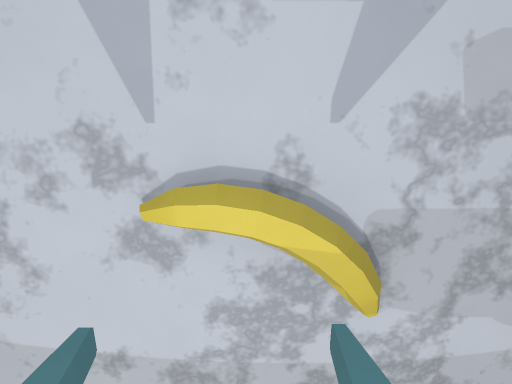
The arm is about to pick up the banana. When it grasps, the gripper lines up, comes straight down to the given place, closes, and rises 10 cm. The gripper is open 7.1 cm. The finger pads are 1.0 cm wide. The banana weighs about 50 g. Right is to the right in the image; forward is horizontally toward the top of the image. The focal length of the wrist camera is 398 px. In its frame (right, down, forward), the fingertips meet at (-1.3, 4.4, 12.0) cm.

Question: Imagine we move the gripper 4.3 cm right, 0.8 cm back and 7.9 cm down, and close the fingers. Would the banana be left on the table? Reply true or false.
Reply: true
